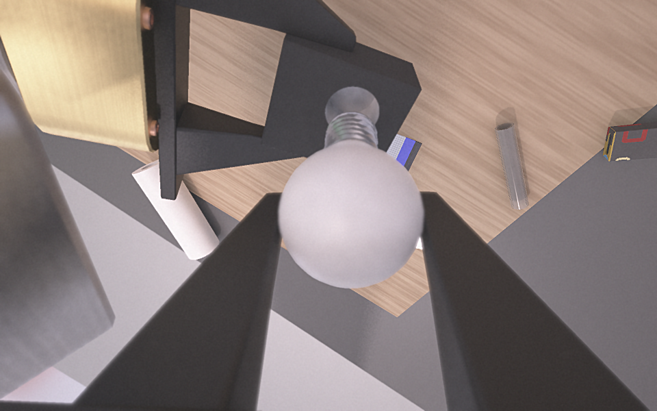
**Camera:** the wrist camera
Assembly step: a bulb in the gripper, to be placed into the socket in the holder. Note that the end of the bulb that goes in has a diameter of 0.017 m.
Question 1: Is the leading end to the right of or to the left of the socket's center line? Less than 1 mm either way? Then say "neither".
neither

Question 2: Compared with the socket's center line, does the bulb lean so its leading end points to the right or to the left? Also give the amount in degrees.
1° right

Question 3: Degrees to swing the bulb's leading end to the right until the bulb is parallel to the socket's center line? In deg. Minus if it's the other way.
-1

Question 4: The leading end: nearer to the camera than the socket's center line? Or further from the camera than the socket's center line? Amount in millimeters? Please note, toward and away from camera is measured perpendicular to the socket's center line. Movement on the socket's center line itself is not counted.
3.1 mm further

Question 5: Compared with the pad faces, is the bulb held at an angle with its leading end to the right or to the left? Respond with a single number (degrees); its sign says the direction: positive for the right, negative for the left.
+1

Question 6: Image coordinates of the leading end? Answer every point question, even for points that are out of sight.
[351, 133]

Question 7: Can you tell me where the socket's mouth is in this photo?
[352, 112]

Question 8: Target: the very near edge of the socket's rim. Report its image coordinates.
[351, 86]

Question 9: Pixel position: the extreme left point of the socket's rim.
[325, 113]

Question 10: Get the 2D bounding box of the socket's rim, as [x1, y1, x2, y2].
[325, 86, 379, 136]

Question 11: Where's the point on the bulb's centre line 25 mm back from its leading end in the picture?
[350, 181]

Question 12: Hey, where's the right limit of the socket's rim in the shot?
[379, 111]

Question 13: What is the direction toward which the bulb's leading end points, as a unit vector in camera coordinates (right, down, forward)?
[0.06, -0.70, 0.71]

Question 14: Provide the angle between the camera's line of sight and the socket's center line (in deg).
28

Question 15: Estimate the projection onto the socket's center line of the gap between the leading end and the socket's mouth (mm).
7.9

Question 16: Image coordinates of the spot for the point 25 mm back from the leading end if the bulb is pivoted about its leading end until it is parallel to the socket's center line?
[351, 181]

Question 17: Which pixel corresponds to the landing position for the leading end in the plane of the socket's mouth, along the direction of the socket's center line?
[351, 121]

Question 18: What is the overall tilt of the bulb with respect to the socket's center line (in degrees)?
1
